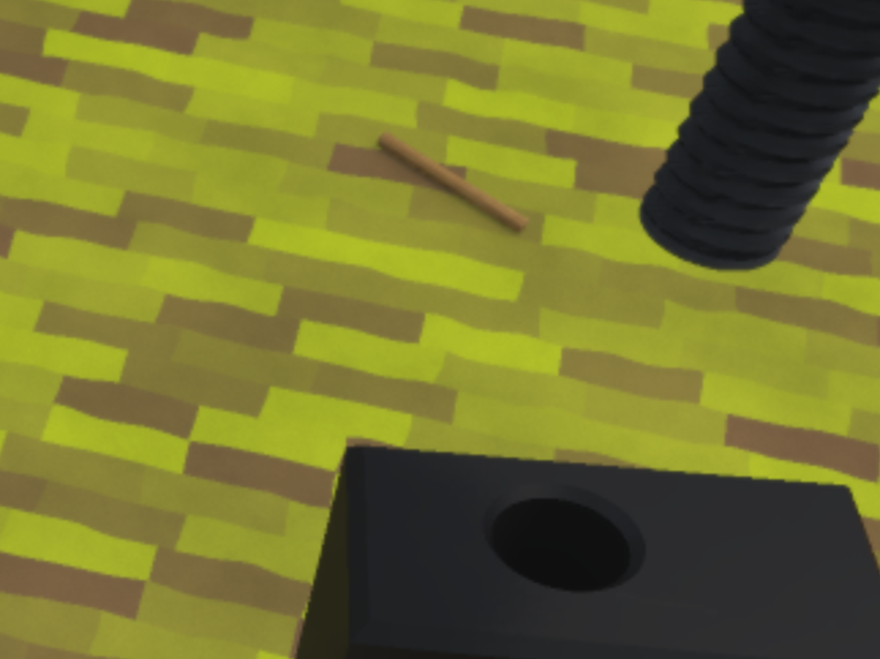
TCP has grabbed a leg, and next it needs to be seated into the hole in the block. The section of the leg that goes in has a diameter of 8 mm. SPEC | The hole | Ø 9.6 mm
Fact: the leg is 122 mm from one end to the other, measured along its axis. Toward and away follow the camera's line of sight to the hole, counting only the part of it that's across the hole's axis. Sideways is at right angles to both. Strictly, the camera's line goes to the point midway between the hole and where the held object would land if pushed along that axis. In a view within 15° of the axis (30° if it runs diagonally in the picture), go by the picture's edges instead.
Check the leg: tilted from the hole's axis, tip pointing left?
yes
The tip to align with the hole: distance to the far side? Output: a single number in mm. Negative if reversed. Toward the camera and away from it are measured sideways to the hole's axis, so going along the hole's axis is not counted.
1.4
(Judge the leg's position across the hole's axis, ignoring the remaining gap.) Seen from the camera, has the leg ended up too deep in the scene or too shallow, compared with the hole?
Too shallow
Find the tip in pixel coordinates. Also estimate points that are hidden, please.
(706, 232)
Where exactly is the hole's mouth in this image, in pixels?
(563, 535)
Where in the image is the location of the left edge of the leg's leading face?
(638, 208)
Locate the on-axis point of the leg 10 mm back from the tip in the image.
(810, 45)
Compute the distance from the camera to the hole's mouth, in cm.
9.9 cm
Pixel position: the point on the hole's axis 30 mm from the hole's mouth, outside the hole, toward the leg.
(752, 106)
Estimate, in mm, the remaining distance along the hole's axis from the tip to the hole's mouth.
23.9 mm
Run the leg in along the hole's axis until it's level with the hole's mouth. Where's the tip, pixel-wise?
(564, 549)
